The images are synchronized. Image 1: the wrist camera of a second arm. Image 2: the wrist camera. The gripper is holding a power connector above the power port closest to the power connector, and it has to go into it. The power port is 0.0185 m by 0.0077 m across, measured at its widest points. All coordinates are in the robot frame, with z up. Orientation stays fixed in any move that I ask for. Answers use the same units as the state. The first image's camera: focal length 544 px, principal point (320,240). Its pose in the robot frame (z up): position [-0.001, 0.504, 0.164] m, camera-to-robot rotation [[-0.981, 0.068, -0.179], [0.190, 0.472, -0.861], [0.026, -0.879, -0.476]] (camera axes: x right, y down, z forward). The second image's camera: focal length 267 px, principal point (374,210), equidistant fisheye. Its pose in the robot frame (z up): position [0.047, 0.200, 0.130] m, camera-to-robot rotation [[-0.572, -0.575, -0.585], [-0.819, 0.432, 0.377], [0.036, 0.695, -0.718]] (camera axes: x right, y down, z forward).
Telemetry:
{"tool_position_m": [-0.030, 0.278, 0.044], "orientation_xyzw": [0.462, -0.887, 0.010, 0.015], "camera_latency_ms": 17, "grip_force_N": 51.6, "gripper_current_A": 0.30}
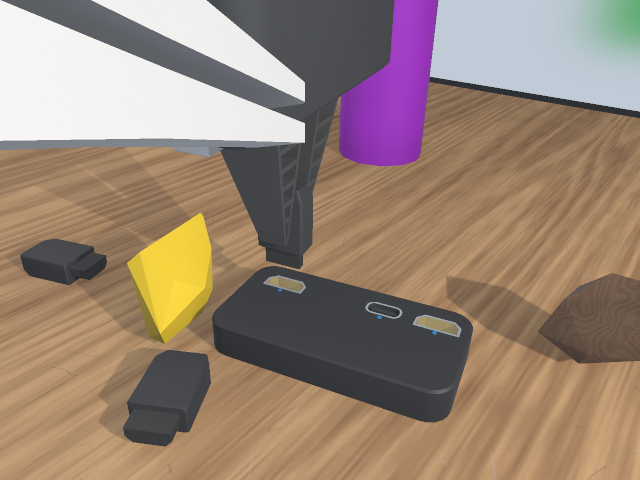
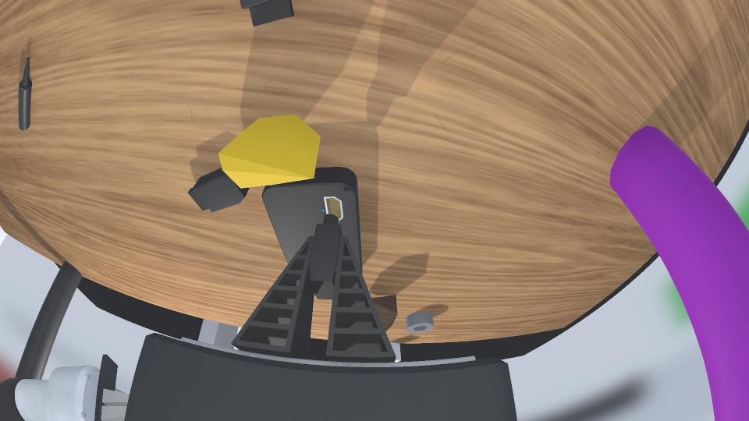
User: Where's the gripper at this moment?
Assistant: [-0.030, 0.278, 0.044]
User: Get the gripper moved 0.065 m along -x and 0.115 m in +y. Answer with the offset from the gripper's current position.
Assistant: [-0.065, 0.115, 0.000]
